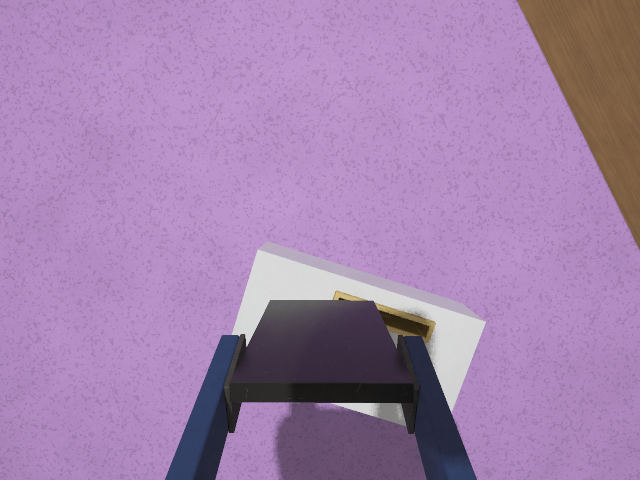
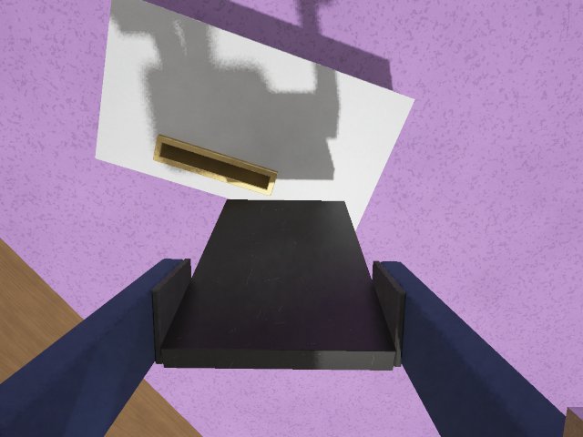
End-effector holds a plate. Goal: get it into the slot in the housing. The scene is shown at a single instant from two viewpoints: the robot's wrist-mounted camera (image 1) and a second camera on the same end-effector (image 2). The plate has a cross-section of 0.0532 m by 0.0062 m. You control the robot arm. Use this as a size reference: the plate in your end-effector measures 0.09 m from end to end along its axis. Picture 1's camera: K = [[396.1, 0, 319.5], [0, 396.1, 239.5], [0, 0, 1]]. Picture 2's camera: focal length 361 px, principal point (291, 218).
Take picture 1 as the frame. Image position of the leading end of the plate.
(321, 305)

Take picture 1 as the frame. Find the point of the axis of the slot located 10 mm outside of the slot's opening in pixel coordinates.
(385, 323)

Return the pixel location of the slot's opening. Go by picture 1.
(382, 317)

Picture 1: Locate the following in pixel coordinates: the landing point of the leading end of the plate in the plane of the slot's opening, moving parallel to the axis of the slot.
(321, 296)

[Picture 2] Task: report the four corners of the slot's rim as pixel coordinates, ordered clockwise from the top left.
(162, 143), (270, 177), (266, 189), (159, 156)

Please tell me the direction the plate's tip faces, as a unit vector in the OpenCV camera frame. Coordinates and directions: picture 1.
[0.01, -0.11, 0.99]

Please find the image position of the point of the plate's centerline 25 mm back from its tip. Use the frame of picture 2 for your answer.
(284, 230)

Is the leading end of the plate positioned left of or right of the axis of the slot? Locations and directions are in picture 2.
right

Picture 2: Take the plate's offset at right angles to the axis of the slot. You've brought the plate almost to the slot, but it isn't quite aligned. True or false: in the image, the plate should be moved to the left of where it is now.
True

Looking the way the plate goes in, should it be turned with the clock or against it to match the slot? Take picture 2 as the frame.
With it

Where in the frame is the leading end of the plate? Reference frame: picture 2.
(285, 206)

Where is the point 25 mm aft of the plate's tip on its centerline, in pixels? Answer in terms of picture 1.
(321, 321)

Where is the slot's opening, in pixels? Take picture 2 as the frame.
(215, 166)

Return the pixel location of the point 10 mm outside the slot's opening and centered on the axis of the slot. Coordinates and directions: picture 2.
(211, 173)

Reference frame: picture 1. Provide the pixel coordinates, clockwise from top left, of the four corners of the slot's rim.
(339, 297), (429, 326), (425, 337), (335, 309)

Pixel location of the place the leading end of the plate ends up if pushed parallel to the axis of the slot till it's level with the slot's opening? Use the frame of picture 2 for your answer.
(286, 191)

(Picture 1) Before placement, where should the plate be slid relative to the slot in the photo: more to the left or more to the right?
It should be slid more to the right.

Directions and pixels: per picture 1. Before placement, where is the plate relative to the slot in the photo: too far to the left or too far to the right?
It's too far to the left.
